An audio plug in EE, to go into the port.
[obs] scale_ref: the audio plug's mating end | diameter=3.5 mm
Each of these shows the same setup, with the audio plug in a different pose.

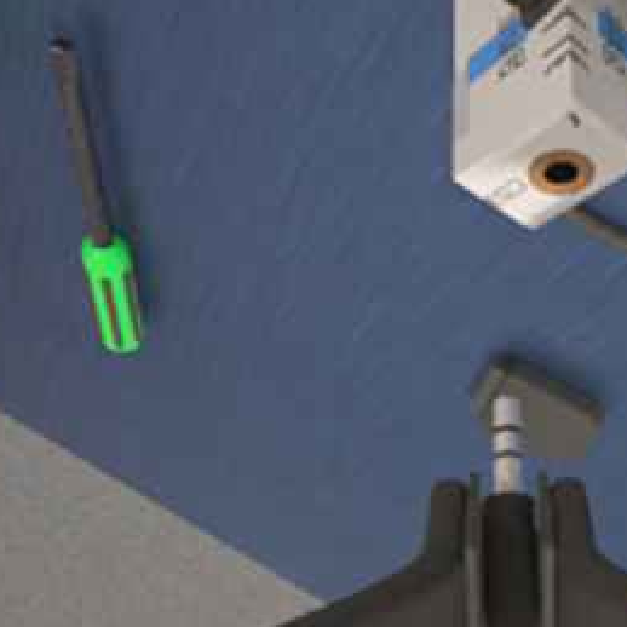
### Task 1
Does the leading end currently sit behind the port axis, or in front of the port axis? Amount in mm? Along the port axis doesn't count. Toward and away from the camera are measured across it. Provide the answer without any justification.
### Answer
behind, 29.1 mm
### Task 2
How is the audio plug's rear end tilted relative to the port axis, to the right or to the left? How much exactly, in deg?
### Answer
0 degrees

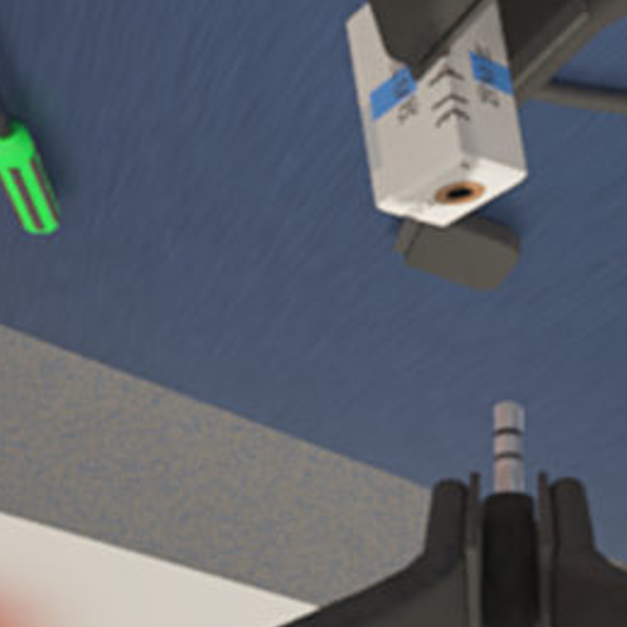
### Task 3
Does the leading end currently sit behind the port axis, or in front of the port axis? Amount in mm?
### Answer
behind, 0.2 mm
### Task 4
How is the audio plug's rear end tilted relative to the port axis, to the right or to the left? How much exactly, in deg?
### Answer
left, 8 degrees

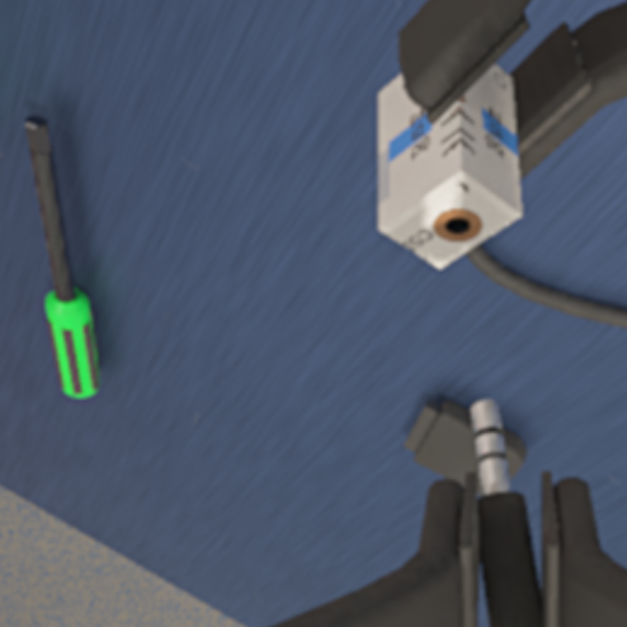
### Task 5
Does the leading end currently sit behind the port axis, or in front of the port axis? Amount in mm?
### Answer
in front, 0.1 mm
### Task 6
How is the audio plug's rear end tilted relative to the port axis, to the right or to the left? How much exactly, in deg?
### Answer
right, 5 degrees

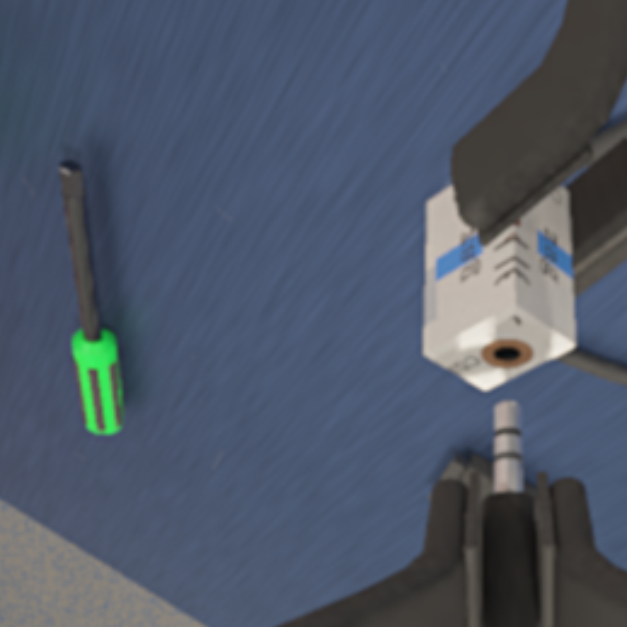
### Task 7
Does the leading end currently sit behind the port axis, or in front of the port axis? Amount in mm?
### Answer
0.0 mm
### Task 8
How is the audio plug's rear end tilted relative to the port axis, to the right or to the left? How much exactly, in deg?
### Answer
0 degrees

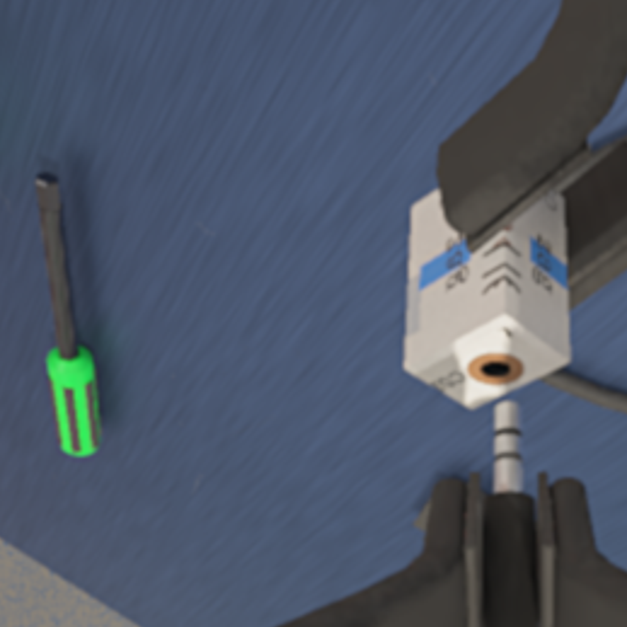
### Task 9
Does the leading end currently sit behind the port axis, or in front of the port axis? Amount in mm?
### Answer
behind, 8.1 mm
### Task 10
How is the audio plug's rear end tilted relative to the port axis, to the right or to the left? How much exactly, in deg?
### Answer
0 degrees

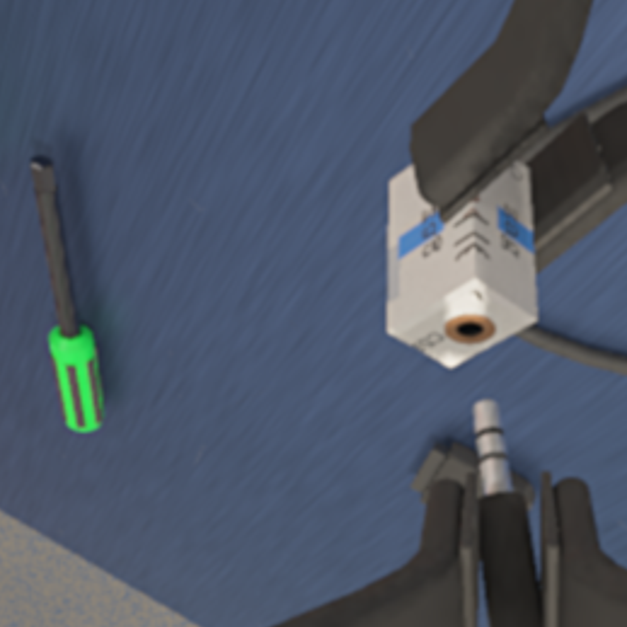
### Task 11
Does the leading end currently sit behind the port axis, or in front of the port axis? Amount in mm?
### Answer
in front, 0.4 mm
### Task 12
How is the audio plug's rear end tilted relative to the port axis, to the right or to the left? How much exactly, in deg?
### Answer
right, 6 degrees

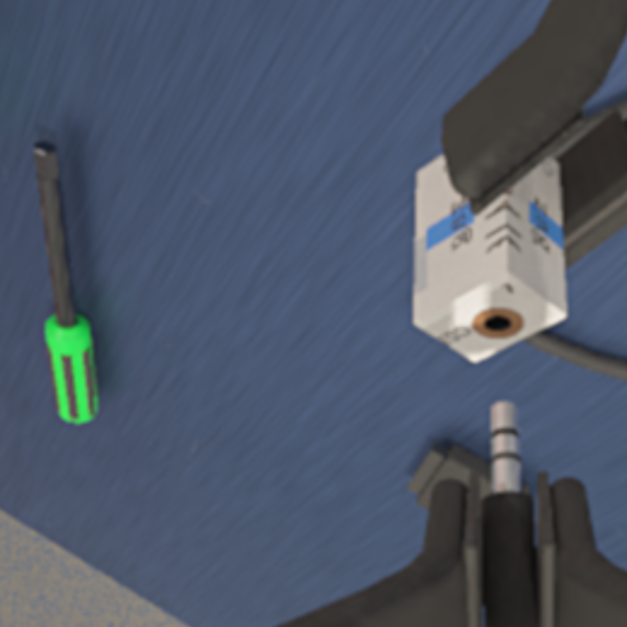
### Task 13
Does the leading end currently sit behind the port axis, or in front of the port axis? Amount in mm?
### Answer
behind, 2.1 mm
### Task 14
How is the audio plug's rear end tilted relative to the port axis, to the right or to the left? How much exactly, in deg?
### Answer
right, 1 degree

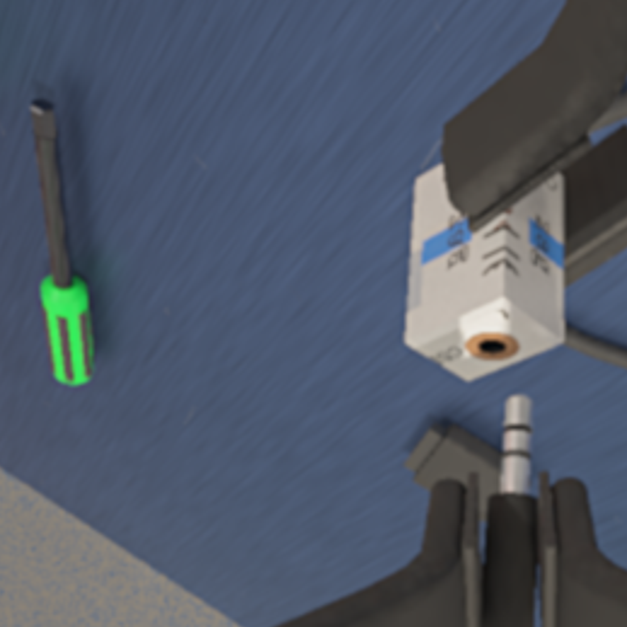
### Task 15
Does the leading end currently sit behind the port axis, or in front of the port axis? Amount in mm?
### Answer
behind, 2.1 mm
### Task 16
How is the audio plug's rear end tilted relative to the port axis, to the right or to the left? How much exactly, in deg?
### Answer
left, 2 degrees
